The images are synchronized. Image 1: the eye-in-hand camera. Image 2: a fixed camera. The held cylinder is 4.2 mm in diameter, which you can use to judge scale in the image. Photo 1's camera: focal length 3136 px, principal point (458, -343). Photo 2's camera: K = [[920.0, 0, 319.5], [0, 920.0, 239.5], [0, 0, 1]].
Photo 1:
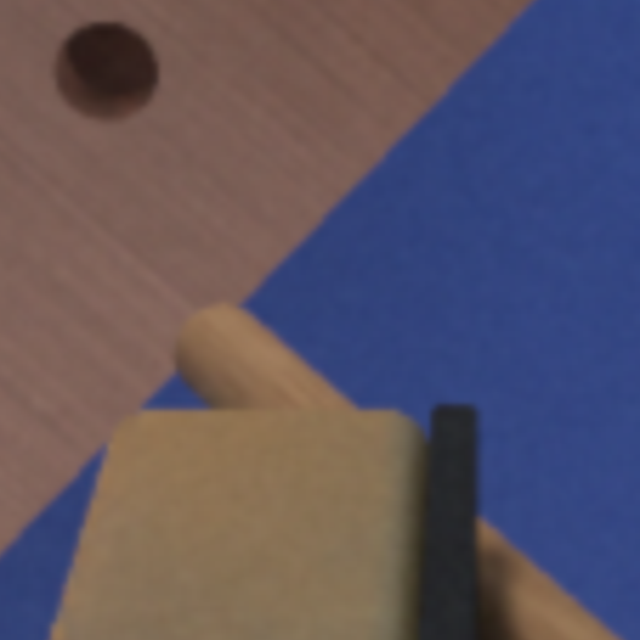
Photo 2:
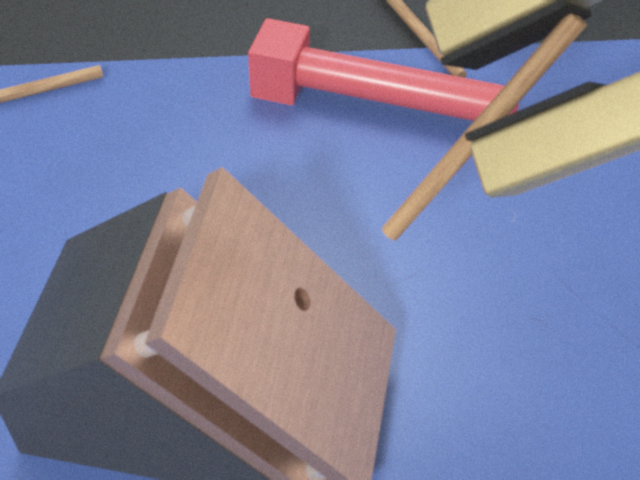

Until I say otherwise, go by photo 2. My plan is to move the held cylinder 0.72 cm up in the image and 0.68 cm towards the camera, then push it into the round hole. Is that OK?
No. That move goes the wrong way. Tilt the held cylinder's back end 25° down in the image, pivoting on its tip. Move the held cylinder 0.72 cm down in the image and 0.68 cm towards the camera. Then slide it straight in.
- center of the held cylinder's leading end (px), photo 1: (218, 349)
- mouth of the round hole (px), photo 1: (106, 71)
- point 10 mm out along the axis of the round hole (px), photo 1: (81, 131)
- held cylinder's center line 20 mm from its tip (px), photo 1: (393, 513)
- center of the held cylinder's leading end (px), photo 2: (389, 233)
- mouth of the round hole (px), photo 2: (302, 299)
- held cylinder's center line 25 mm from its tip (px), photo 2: (463, 149)
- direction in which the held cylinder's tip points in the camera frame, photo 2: [-0.56, 0.67, 0.49]
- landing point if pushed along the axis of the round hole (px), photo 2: (308, 263)
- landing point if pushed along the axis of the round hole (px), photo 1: (257, 182)
